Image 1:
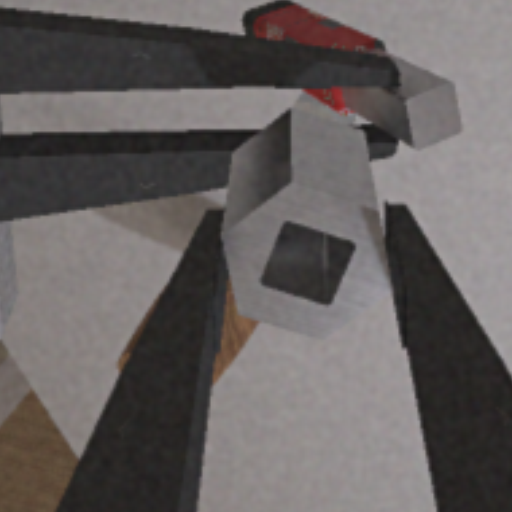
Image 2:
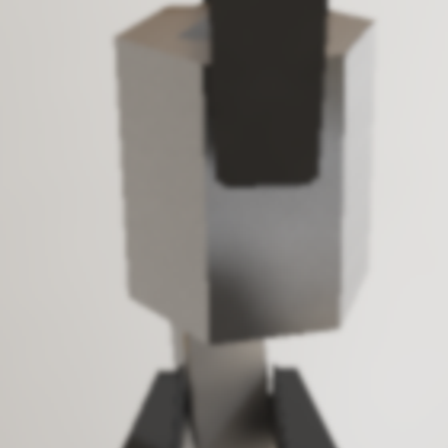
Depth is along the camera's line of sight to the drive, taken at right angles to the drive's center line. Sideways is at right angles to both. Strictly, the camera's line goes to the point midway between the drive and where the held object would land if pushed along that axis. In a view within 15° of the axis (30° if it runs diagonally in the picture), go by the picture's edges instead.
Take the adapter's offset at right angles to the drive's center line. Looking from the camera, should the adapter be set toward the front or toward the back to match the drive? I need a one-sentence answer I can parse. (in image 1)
It should be set toward the back.
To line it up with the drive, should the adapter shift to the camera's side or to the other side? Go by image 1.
the other side
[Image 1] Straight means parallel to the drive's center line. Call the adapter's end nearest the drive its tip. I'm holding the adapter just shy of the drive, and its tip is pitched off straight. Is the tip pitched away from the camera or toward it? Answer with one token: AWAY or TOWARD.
AWAY
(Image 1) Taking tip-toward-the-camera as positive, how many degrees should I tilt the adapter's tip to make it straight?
16.5 degrees
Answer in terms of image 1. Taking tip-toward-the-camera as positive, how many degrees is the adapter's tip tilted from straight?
-16.5 degrees
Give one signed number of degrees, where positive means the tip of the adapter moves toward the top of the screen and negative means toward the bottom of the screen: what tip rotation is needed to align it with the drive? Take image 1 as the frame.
-17.6
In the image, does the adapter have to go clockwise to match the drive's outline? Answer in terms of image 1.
No.
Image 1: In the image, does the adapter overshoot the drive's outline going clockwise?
Yes.
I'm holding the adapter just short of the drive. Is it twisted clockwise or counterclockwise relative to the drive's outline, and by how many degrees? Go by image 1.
Clockwise, 32.6 degrees.
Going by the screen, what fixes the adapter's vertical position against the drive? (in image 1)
Bring it higher
